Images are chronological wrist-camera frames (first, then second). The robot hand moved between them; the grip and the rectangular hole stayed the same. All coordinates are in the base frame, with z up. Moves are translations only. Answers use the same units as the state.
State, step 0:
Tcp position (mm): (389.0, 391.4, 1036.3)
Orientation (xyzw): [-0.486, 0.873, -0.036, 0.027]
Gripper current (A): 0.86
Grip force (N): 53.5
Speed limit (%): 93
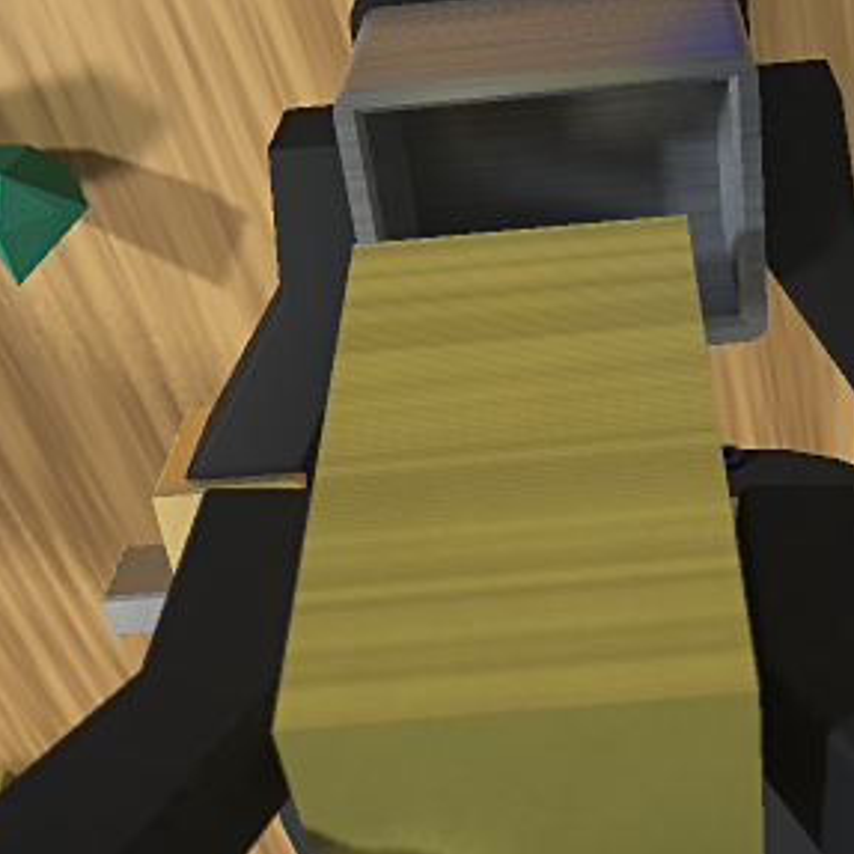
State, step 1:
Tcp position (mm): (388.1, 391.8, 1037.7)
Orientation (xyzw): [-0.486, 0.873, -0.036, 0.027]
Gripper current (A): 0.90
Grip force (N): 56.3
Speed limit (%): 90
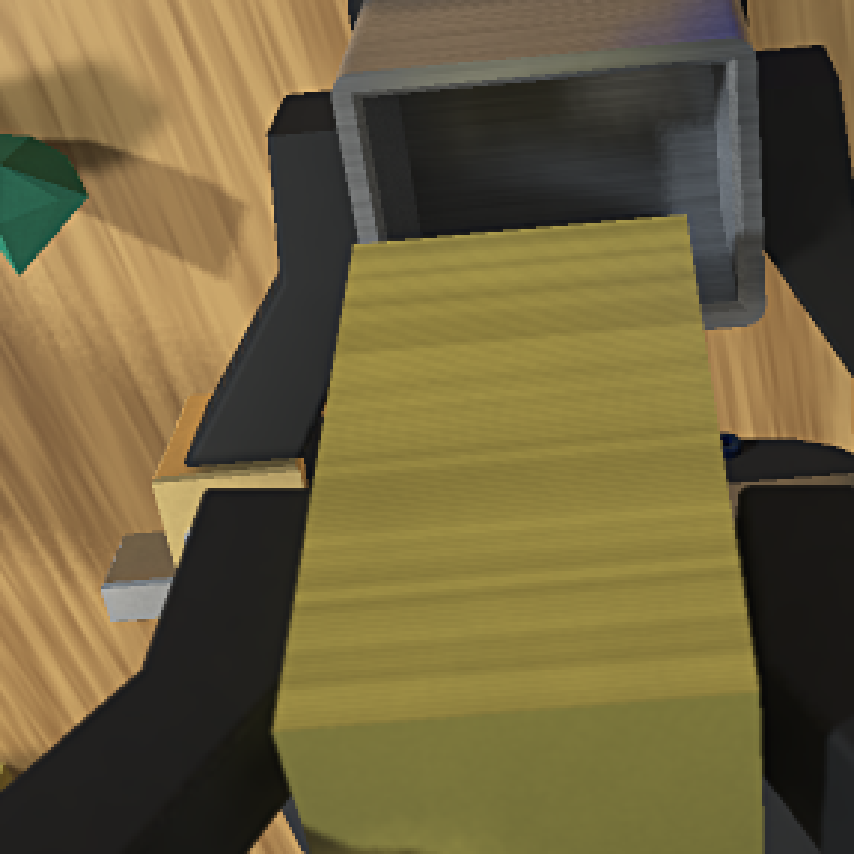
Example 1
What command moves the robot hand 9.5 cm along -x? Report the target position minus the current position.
(-95.0, 0.0, 0.0)
